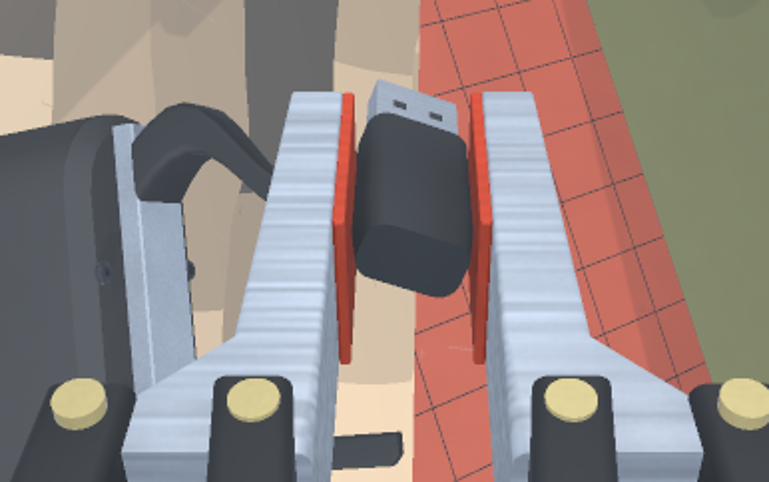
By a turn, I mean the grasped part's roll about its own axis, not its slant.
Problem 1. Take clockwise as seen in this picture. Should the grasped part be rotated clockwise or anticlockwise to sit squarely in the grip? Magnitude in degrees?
Anticlockwise, 21 deg

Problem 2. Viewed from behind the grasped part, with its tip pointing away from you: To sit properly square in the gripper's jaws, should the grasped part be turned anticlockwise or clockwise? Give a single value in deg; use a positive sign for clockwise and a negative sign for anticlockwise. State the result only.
-21

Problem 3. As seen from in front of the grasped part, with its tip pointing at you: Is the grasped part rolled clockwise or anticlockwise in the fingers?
Anticlockwise

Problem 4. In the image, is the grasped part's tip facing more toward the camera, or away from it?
Away

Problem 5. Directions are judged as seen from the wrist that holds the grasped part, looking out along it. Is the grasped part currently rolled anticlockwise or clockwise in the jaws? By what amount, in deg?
Clockwise, 21 deg
